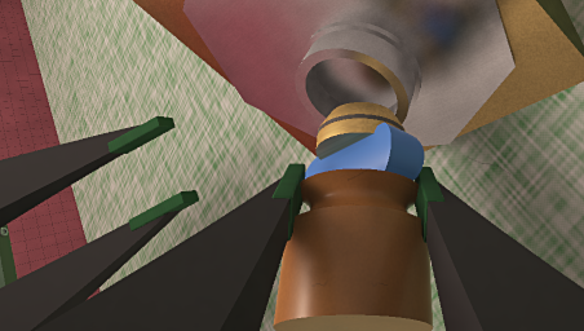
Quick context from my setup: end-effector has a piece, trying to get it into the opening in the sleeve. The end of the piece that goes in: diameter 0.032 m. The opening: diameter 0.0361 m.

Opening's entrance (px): [350, 96]
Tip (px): [362, 119]
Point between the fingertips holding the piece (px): [360, 183]
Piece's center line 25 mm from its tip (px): [360, 185]
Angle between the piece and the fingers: 49°
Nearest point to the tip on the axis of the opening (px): [346, 104]
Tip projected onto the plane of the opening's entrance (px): [366, 110]
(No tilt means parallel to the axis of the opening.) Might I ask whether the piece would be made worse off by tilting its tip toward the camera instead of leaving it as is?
Yes
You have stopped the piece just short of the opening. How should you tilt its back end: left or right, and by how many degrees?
Left, 18°
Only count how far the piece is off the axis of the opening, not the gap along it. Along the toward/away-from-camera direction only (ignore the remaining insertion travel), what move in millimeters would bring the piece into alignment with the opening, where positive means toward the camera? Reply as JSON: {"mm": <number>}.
{"mm": 4.0}
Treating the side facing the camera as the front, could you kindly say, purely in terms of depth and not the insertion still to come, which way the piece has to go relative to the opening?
Toward the front
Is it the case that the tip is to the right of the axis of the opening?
Yes
